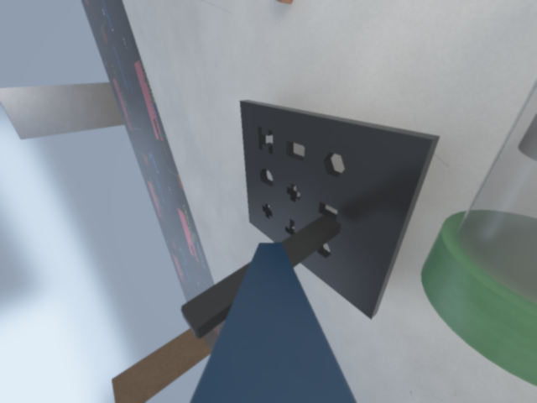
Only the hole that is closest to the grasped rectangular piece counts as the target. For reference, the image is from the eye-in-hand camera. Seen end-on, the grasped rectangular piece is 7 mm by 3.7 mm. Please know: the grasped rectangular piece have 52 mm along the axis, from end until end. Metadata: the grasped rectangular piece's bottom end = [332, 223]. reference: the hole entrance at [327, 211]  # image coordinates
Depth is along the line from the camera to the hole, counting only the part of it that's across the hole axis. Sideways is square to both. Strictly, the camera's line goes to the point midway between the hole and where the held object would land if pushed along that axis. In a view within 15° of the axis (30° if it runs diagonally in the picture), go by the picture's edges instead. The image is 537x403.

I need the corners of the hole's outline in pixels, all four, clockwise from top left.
[319, 201], [337, 210], [335, 221], [318, 212]
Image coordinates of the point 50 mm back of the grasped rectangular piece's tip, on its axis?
[195, 318]
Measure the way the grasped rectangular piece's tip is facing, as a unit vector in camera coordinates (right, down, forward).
[0.74, -0.36, 0.58]
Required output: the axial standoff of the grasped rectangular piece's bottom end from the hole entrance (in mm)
4 mm
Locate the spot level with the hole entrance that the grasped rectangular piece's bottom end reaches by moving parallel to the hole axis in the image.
[339, 218]
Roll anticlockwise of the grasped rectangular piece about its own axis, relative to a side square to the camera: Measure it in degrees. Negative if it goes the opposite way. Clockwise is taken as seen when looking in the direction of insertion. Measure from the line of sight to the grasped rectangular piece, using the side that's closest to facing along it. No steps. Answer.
35
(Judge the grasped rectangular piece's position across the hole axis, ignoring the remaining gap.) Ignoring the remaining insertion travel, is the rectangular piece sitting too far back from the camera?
No.
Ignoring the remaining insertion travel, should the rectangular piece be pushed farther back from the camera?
Yes.
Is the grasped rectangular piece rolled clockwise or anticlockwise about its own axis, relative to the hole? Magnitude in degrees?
Clockwise, 1°
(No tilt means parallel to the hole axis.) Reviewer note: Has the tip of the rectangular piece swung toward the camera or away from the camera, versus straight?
The tip has swung 2° away from the camera.
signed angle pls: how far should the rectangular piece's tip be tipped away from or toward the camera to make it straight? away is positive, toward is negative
-2°
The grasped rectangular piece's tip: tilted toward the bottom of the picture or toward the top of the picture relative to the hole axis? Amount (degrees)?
Up, 3°
